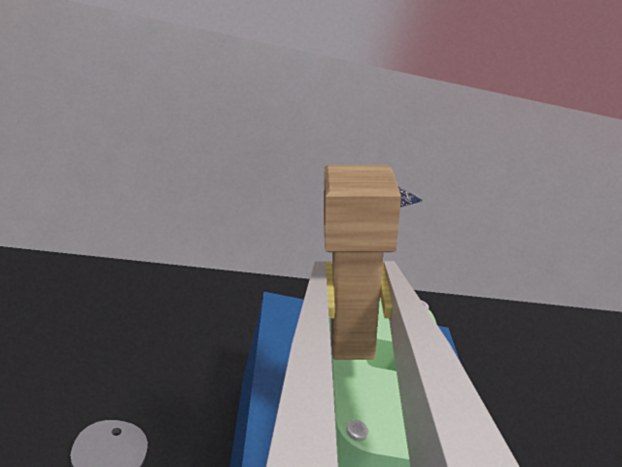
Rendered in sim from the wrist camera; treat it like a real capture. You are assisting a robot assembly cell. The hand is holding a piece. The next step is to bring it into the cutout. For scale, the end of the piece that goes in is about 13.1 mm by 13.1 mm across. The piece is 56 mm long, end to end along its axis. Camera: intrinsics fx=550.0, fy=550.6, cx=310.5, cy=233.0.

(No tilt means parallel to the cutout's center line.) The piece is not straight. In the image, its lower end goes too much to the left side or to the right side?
right
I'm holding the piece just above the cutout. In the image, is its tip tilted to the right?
Yes
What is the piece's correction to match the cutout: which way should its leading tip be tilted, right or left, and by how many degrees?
Left, 13 degrees
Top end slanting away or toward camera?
toward
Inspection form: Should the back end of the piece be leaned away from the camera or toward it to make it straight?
The back end should be leaned 5° away from the camera.
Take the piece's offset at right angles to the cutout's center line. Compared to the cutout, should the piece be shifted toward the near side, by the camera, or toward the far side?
Toward the far side, 15.0 mm.
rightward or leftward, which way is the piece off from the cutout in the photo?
leftward
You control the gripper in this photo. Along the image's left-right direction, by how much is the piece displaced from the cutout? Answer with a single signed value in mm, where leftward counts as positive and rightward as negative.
+11.1 mm
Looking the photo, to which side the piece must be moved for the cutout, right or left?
Right
